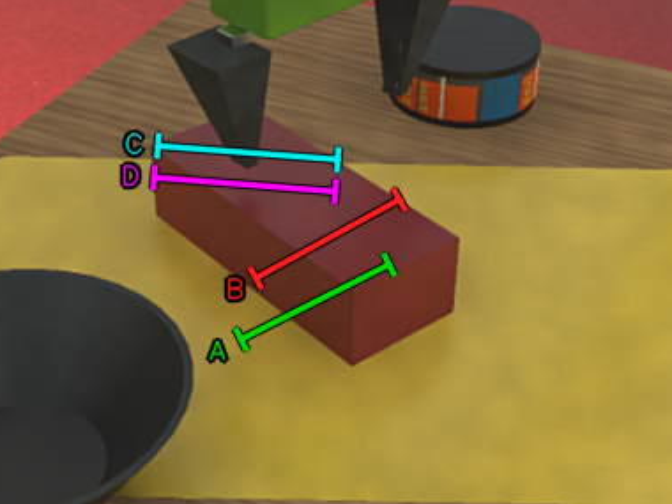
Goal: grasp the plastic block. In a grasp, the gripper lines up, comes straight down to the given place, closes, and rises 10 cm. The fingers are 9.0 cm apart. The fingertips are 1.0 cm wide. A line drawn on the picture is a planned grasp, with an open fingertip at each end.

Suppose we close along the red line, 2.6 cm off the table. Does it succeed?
Yes.
